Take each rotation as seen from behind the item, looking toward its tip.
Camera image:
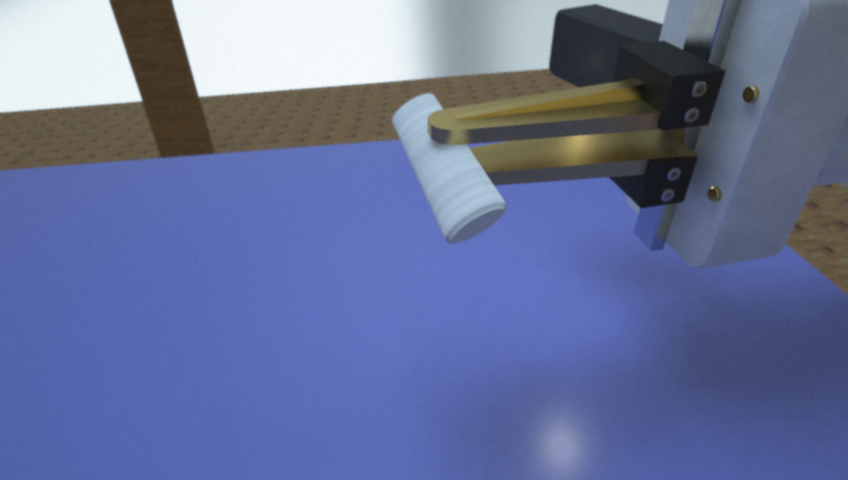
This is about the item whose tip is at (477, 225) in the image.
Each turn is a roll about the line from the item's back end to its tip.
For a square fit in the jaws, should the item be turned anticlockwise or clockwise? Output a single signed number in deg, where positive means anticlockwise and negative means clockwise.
30
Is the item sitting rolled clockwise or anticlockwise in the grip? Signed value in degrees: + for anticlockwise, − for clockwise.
-30
